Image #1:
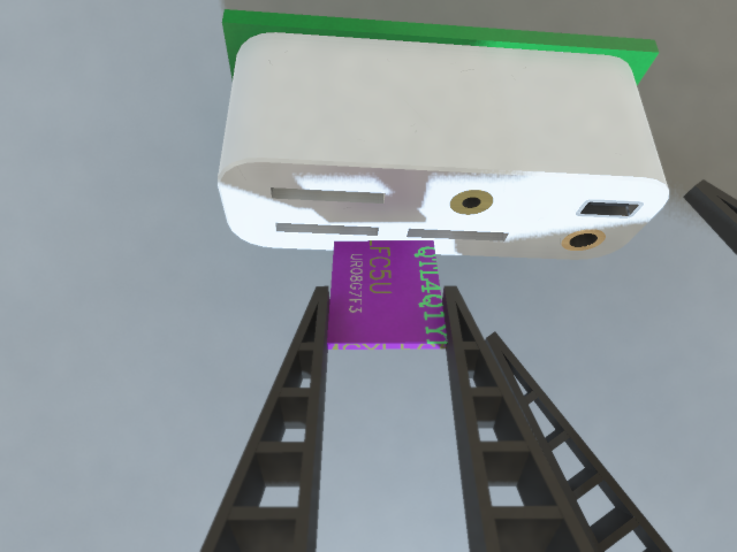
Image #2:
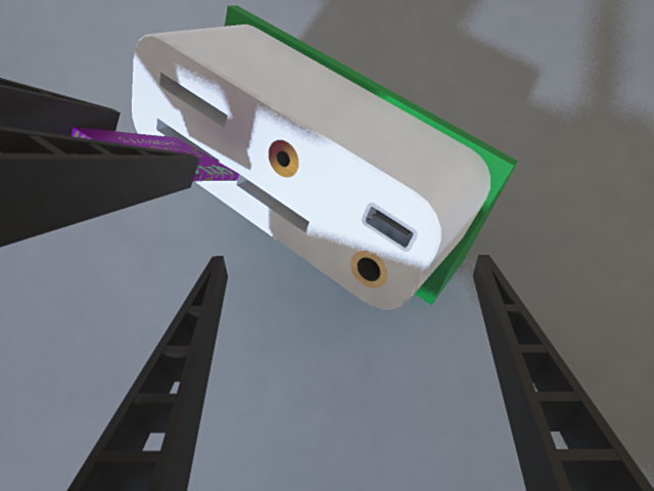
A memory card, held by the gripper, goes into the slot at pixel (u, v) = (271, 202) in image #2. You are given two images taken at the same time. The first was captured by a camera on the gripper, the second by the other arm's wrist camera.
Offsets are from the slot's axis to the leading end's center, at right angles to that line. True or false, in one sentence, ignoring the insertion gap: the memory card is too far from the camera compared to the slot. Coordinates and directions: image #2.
True, it is too far from the camera.
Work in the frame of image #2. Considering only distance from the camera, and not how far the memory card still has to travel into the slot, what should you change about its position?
Move it closer to the camera
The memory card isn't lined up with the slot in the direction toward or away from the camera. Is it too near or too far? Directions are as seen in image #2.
Too far
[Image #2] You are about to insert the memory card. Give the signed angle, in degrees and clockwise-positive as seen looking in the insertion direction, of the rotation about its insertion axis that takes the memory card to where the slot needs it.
+5°
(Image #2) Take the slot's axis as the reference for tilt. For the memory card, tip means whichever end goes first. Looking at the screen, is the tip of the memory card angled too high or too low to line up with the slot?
Too low
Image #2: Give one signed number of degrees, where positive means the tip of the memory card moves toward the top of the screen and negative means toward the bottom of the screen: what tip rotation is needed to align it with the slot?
14
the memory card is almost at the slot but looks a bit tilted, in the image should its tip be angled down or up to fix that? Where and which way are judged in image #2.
its tip should be angled up.
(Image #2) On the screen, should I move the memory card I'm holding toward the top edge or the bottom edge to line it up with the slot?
bottom
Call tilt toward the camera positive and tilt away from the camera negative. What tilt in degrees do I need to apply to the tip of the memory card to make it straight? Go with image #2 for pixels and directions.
+13°
